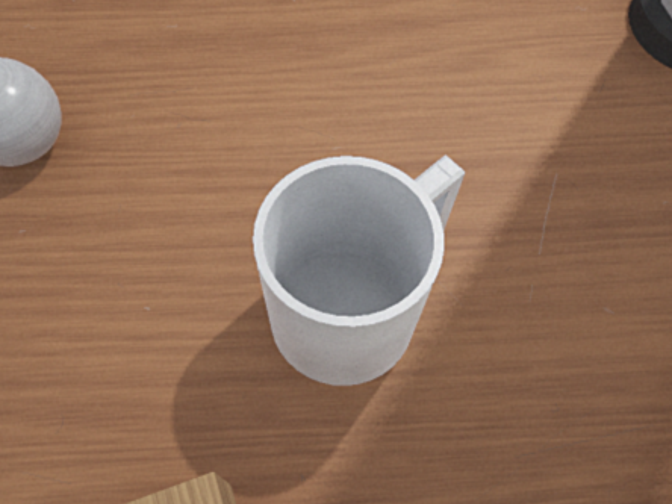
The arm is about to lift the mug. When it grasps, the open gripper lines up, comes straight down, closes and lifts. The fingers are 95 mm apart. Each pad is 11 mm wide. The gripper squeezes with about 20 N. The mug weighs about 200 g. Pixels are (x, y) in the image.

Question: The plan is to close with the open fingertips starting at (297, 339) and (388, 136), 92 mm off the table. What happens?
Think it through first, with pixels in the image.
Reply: Way in: clear.
Between the pads: nothing. They close 4 mm short of it.
Answer: The fingers miss it, and close on air.
